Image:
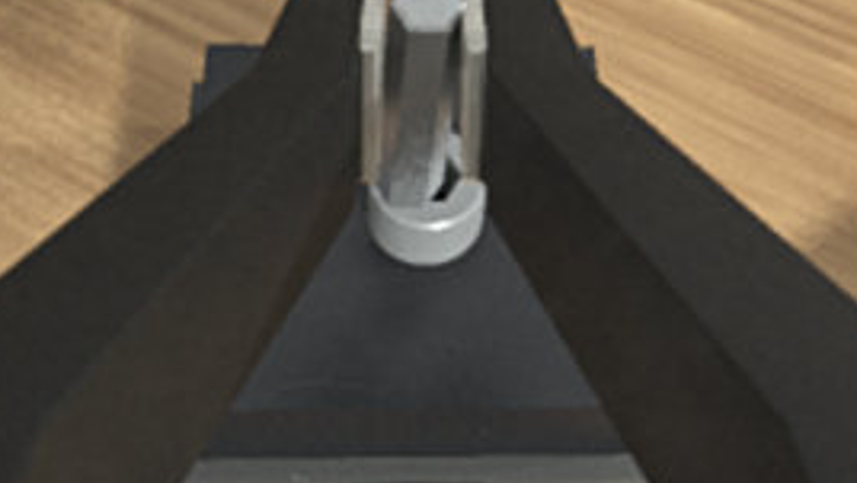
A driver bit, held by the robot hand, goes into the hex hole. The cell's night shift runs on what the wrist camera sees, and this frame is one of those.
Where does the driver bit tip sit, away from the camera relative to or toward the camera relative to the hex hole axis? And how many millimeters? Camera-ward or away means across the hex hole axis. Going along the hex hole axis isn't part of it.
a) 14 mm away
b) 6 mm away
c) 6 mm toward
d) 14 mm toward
c
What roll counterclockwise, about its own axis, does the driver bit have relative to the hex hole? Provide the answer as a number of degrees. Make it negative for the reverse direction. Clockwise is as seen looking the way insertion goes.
-1.7
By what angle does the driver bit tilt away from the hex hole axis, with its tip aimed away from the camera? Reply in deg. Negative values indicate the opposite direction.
-0.2
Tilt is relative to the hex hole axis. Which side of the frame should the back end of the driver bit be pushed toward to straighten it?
Left
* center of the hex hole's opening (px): [427, 174]
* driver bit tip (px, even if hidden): [406, 183]
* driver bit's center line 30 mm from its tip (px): [428, 11]
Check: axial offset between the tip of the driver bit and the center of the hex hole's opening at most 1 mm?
no
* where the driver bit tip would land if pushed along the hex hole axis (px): [404, 214]
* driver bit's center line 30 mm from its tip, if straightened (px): [417, 10]
